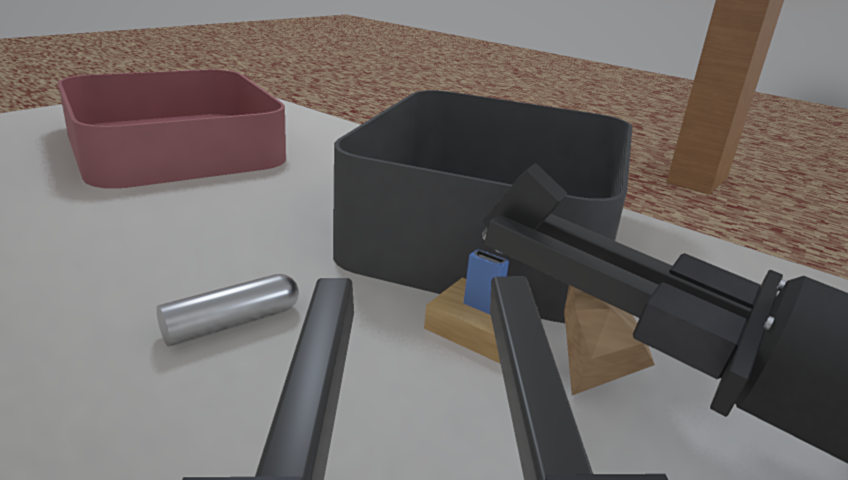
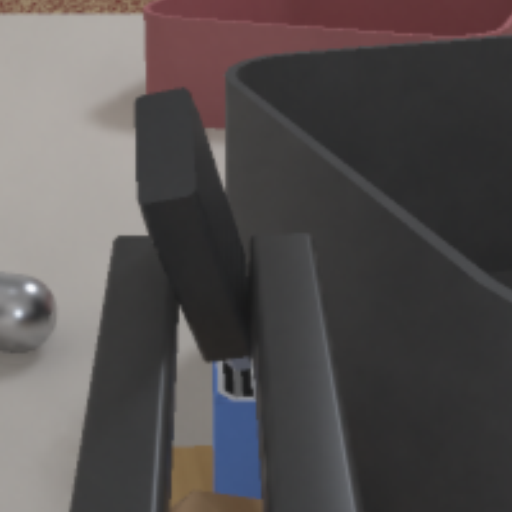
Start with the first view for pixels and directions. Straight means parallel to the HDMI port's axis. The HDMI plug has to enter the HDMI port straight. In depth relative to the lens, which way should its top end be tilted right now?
Away from the lens
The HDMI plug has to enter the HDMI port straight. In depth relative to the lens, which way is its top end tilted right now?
Toward the lens
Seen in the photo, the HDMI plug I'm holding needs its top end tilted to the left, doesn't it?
Yes
